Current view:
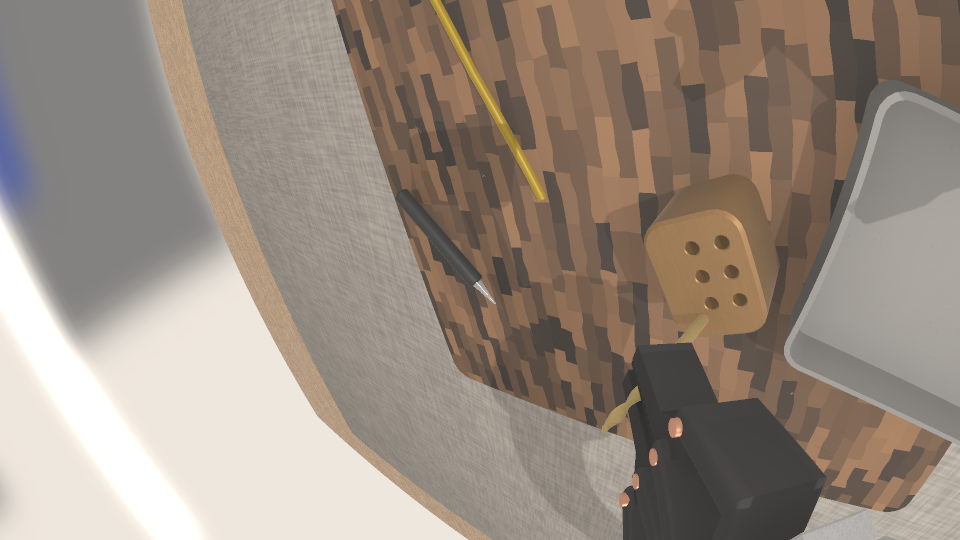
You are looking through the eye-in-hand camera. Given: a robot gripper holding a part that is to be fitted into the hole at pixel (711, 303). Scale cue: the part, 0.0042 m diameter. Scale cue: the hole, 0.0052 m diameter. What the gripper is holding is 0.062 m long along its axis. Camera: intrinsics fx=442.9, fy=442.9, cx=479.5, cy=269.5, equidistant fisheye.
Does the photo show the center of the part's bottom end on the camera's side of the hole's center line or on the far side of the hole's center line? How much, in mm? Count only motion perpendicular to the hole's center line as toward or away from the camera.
far side, 6.9 mm
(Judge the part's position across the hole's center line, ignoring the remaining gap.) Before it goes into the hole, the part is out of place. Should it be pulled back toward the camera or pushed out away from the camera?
Pulled back
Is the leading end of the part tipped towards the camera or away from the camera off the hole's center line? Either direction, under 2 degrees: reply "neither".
neither
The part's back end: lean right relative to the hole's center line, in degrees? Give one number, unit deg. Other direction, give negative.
-9.4
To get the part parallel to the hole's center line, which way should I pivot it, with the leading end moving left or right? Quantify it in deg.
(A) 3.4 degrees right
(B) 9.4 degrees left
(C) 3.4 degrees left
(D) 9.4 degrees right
B
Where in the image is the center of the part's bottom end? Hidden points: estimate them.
(704, 318)
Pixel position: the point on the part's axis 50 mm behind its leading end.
(628, 404)
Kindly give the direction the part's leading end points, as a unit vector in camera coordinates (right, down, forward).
[0.75, -0.43, 0.50]
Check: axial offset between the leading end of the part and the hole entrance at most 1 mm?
yes
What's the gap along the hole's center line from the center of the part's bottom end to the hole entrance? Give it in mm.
0.4 mm
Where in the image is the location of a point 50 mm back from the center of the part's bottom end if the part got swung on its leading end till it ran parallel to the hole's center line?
(651, 418)
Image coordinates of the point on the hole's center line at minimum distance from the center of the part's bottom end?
(710, 304)
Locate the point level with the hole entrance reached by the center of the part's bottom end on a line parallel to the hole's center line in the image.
(704, 317)
